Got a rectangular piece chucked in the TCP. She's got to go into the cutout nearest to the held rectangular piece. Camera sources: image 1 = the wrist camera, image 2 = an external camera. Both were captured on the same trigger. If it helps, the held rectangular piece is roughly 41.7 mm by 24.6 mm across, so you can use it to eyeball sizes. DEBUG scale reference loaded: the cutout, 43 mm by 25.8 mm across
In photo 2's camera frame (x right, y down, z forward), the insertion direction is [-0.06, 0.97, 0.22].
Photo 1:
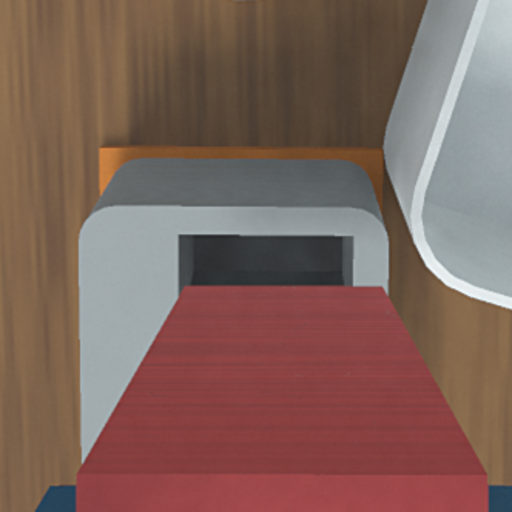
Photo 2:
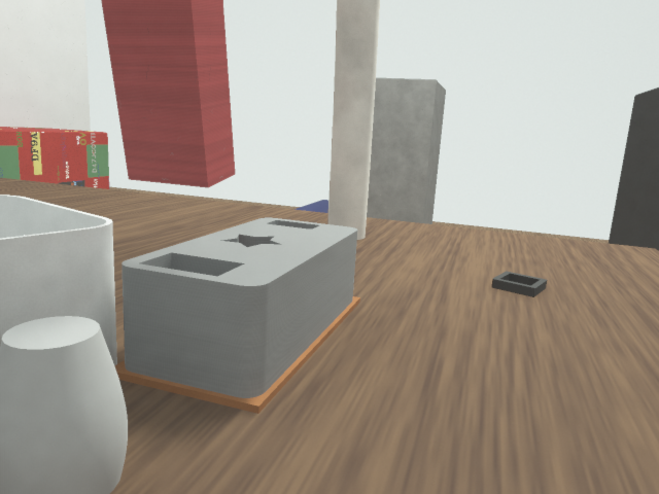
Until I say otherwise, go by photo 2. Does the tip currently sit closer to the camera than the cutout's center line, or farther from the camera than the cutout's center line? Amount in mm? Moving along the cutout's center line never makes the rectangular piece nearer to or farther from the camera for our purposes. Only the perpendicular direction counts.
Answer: Farther, 1.4 mm
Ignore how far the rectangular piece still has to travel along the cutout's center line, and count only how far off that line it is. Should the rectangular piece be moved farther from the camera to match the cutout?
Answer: No
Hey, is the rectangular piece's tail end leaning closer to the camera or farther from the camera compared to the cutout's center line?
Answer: Closer
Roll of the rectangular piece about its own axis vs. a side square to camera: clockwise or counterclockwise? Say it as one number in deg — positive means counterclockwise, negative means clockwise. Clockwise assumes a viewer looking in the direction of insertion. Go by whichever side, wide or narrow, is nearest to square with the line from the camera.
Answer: -35
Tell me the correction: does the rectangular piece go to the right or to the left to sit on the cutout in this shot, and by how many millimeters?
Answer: To the right, 4.4 millimeters
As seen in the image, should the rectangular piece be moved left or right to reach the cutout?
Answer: Right
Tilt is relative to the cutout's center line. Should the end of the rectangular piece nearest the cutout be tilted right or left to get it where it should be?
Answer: left
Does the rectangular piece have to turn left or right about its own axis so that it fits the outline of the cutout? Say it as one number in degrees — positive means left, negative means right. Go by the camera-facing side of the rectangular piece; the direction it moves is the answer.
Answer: 0
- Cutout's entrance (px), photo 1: (265, 286)
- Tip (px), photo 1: (283, 344)
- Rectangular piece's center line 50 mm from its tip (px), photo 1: (283, 402)
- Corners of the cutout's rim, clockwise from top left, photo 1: (177, 234), (353, 235), (352, 337), (178, 335)
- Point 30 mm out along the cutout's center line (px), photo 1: (263, 330)
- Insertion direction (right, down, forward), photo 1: [0.00, -0.13, 0.99]
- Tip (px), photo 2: (183, 176)
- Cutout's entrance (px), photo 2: (192, 263)
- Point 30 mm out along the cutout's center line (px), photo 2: (192, 202)
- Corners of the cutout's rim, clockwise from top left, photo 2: (138, 263), (171, 252), (245, 263), (217, 276)
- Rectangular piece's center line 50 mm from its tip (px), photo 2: (170, 64)
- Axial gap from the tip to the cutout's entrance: 41.8 mm
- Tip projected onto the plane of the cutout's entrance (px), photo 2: (183, 262)
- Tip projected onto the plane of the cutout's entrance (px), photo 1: (283, 280)
